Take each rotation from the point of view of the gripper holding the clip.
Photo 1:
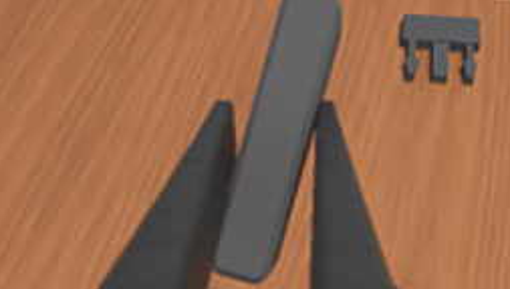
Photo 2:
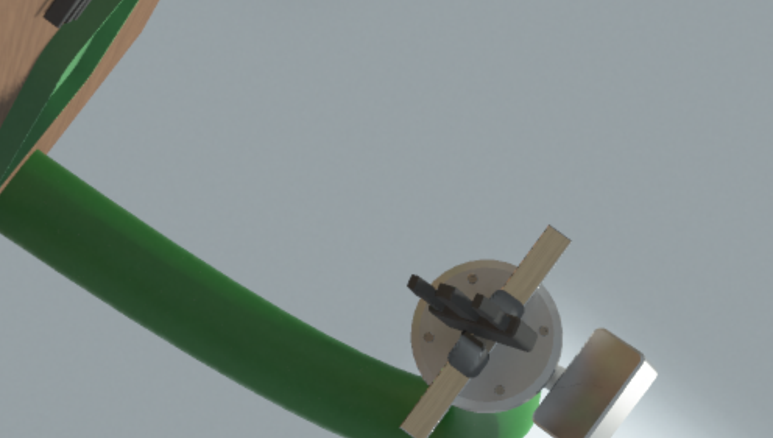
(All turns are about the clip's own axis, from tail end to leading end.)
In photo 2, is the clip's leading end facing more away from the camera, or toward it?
toward
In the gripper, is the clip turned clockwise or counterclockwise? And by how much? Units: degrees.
clockwise, 16°
